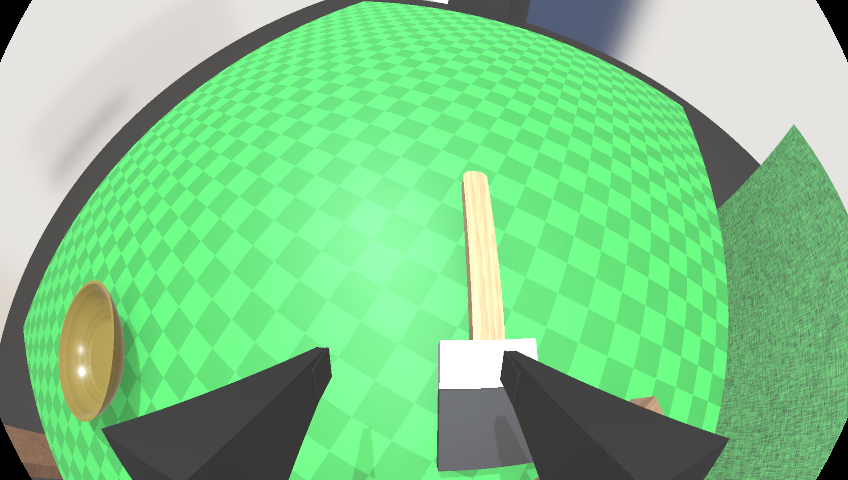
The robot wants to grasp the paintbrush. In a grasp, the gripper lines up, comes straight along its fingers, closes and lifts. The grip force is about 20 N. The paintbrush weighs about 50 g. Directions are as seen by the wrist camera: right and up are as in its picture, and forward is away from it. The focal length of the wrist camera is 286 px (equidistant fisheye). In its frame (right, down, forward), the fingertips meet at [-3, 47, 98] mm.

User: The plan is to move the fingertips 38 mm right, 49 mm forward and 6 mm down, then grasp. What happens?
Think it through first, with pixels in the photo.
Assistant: Open fingertips: [429, 338] and [542, 334]
Their height above the table: 11 mm
Way in: clear.
The fingers overlap it by 7 mm from their tips.
Width at the pads: 53 mm
Once gripped, the pads press on it head-on.
Weight: about 50 g
Center of mass: [486, 338]
The pads can hold that.
Answer: It's held firmly, and lifts cleanly.

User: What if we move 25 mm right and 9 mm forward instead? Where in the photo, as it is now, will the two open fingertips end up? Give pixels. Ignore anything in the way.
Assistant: [397, 356] and [550, 351]

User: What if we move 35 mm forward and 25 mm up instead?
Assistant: [350, 285] and [485, 288]

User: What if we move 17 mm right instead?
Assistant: [375, 365] and [543, 361]

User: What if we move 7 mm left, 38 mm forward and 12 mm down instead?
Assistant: [341, 352] and [467, 356]

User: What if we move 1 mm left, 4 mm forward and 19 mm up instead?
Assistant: [326, 311] and [498, 315]

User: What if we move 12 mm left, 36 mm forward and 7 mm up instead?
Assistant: [329, 318] and [460, 322]
